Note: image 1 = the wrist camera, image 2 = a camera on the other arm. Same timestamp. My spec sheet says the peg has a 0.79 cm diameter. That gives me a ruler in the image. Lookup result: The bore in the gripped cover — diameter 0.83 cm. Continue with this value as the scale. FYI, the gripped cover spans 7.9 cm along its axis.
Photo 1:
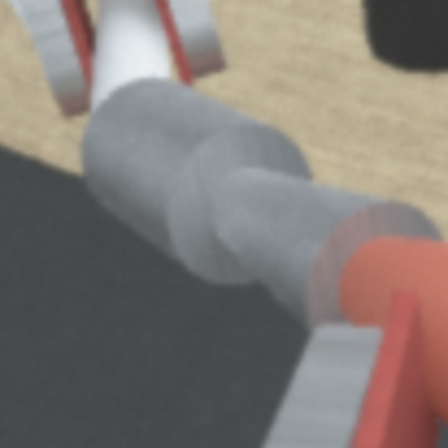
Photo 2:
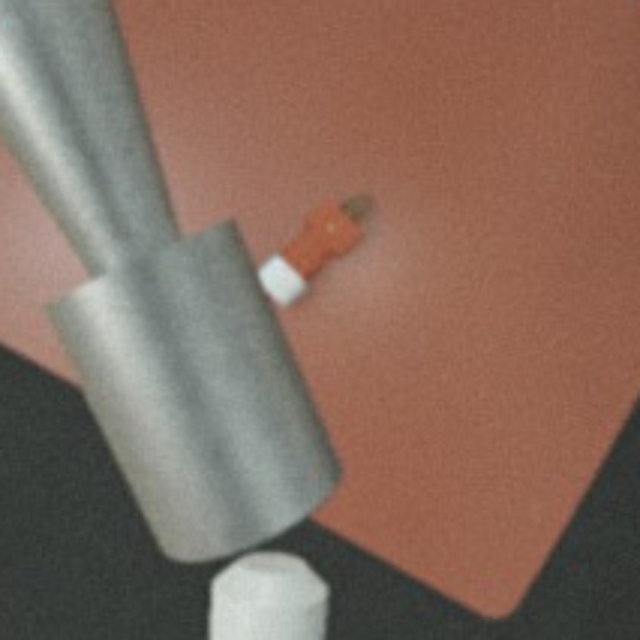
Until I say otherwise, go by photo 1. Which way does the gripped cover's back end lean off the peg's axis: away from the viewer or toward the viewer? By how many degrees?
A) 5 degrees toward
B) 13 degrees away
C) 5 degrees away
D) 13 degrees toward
D
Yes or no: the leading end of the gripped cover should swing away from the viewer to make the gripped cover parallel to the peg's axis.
no
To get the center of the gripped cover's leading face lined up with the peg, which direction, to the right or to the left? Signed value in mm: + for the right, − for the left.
-1.4
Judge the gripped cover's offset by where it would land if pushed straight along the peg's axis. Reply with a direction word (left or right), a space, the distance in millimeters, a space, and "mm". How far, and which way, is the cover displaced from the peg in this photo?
right 1.4 mm
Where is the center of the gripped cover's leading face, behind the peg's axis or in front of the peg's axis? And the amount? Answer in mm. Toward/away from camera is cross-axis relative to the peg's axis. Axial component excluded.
in front, 0.4 mm
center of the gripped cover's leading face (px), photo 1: (146,147)
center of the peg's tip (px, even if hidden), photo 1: (131,132)
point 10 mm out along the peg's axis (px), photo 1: (132,187)
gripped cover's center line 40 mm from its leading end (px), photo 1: (409,299)
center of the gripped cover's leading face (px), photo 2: (254,510)
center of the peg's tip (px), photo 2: (271,563)
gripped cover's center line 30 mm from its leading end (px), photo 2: (62,93)
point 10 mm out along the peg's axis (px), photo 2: (280,418)
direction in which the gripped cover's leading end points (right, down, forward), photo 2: [0.40, 0.87, 0.28]
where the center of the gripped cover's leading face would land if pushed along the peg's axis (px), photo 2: (251,562)
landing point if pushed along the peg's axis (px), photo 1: (146,128)
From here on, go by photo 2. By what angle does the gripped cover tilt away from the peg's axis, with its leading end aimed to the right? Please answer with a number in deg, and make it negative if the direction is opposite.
26
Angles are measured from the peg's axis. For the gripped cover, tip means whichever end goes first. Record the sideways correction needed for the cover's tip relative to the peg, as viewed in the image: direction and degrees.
Left, 26°
